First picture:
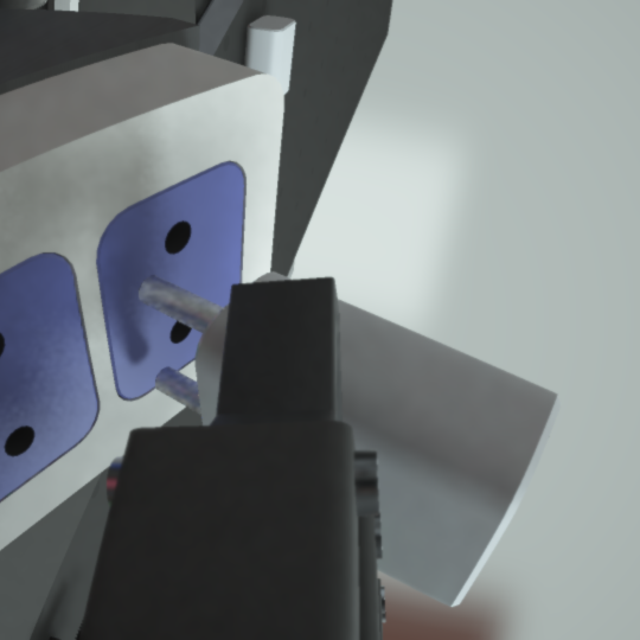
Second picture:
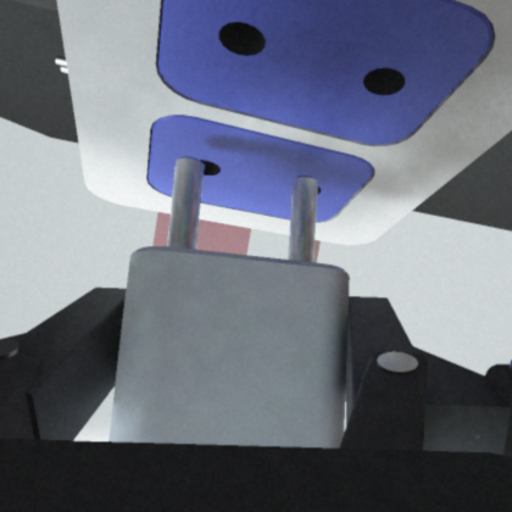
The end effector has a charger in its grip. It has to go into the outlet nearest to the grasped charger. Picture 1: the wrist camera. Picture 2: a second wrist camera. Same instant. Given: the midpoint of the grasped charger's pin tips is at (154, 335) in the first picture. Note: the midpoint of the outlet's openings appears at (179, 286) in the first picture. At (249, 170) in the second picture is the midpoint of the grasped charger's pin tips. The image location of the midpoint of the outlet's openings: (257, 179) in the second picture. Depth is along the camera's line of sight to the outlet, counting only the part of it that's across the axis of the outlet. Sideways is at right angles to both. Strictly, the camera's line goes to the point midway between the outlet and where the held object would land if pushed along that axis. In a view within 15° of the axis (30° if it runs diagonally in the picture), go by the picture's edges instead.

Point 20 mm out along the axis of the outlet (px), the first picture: (273, 346)
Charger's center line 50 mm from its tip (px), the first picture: (454, 487)
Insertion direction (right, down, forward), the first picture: [-0.78, -0.47, 0.41]
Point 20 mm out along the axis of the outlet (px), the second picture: (247, 282)
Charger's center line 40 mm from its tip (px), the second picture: (231, 419)
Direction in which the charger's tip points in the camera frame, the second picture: [0.04, -0.98, 0.19]
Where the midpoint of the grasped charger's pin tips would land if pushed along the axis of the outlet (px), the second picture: (251, 152)
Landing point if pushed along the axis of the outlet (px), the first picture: (140, 325)
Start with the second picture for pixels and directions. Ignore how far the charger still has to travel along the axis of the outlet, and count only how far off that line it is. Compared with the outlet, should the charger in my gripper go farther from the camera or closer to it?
It should go farther from the camera.
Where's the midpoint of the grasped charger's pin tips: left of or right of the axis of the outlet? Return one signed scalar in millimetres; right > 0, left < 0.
-1.5
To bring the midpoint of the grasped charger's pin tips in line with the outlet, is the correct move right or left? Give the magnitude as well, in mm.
Right, 1.5 mm
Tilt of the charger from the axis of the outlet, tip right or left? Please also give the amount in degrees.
Left, 1 degree
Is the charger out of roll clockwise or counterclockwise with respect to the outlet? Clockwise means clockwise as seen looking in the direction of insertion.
Counterclockwise
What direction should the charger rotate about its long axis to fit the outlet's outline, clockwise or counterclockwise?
Clockwise
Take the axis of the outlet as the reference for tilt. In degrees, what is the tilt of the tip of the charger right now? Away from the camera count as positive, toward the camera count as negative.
-7°
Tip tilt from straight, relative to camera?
7° toward the camera.
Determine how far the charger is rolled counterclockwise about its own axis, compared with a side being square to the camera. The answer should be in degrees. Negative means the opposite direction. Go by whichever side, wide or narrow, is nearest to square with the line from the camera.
-7
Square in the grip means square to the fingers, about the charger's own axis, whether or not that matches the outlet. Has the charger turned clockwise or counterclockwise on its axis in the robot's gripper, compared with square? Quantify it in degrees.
Clockwise, 17 degrees
